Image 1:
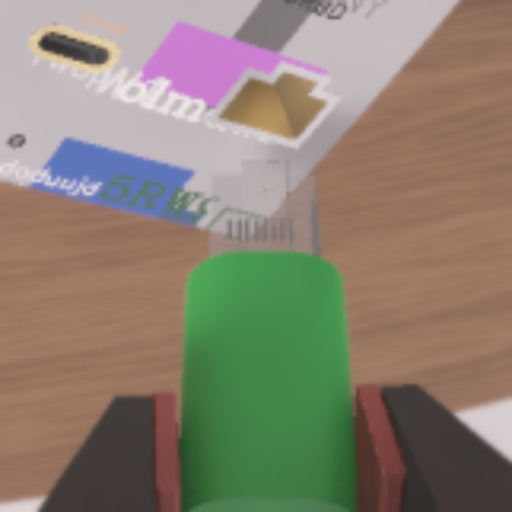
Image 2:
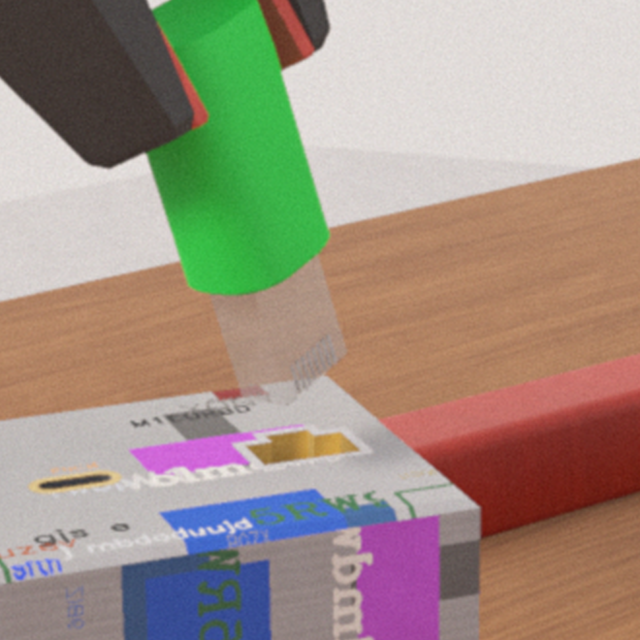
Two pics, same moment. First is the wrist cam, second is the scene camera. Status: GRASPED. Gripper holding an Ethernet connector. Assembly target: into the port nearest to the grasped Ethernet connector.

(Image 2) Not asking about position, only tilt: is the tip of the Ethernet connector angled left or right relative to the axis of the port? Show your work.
Tip at (296, 378)
30 mm back along its center line: (222, 141)
If it were straight, that would be at (291, 121)
The difference has a component of 69.0 px left
At about 9.17 px/mm, that's 69.0 / 9.17 = 7.5 mm
Its rear end leans asin(7.5 / 30) = 14° that way, so its tip points right
=> right
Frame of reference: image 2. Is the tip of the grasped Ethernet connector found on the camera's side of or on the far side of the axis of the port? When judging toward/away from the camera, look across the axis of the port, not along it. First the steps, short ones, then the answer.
Image 2: tip at (296, 378), port at (303, 448)
Image 1: tip at (261, 195), port at (273, 109)
Let g be the gap along the axis, d the offset away from image 2's camera, and s the offset to the right in image 2
s ≈ -0.6 mm
In image 2 it looks 8.0 mm out along the axis: 0.94 g + 0.35 d = 8.0
In image 1 it looks -4.7 mm across the axis (right is positive): 0.94 d + 0.34 s = -4.7
Solving: g = 10.3 mm, d = -4.8 mm
=> camera's side
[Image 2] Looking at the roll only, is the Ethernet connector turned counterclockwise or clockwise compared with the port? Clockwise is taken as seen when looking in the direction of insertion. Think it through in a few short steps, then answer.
Across its tip, its midline runs from (266, 375) to (326, 381)
Matched to the port, that would run from (282, 365) to (310, 391)
So it's rolled about 32° counterclockwise
=> counterclockwise
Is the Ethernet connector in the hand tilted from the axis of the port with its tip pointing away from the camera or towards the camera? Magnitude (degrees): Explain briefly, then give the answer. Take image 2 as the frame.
If it were straight, the Ethernet connector would be seen about 71° from end-on
It's seen about 64° from end-on
Its rear end leans 71 - 64 = 7° towards the camera, so its tip points away from the camera
=> away, 7 degrees
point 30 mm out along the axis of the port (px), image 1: (351, 316)
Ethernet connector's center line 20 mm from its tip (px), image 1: (264, 330)
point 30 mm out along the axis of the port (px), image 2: (298, 199)
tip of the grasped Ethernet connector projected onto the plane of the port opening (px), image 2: (298, 463)
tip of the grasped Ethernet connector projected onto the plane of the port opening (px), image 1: (239, 129)
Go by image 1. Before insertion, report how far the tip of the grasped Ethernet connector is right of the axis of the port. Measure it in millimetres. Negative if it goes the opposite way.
-4.7
